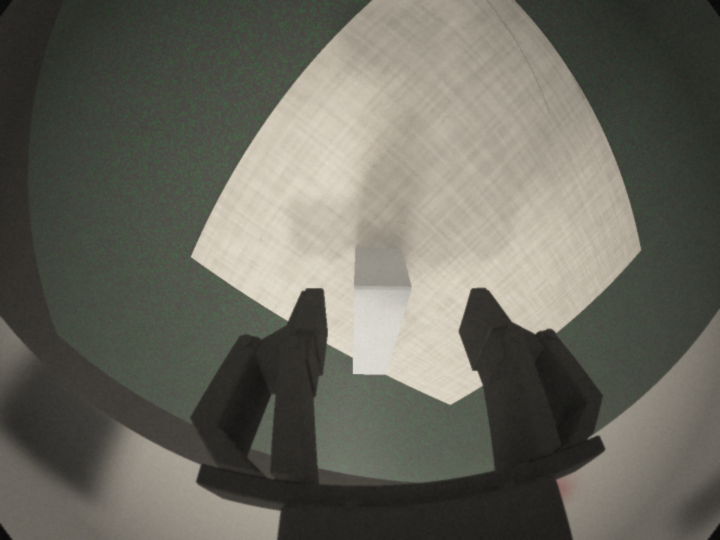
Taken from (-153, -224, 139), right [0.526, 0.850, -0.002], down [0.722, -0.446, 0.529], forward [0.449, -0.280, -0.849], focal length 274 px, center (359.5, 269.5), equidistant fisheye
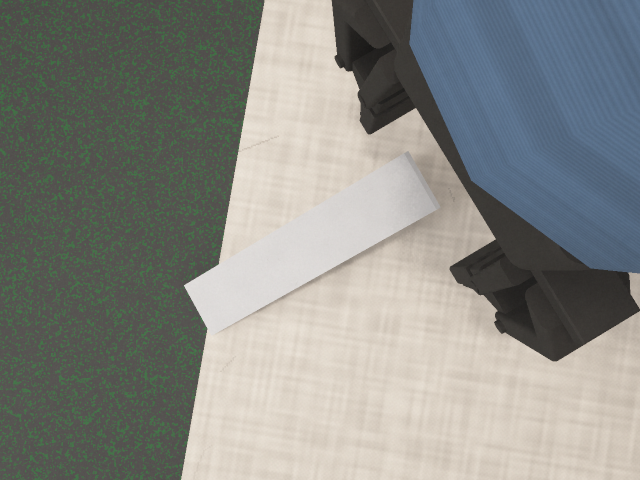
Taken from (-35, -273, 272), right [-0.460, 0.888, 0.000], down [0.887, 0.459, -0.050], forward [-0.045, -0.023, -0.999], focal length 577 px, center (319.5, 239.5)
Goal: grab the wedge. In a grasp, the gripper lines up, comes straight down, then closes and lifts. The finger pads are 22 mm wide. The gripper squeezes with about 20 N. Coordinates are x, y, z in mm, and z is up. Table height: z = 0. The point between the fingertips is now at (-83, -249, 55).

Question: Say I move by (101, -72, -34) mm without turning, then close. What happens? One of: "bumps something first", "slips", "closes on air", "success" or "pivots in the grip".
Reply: closes on air

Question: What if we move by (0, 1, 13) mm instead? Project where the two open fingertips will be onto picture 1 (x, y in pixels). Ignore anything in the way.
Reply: (326, 332) and (476, 329)

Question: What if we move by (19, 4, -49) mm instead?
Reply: (359, 276) and (455, 276)

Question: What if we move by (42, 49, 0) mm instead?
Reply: (470, 327) and (563, 319)

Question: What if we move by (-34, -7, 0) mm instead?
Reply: (259, 259) and (418, 259)

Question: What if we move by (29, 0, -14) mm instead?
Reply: (363, 332) and (472, 329)

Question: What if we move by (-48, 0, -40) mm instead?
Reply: (278, 188) and (400, 187)
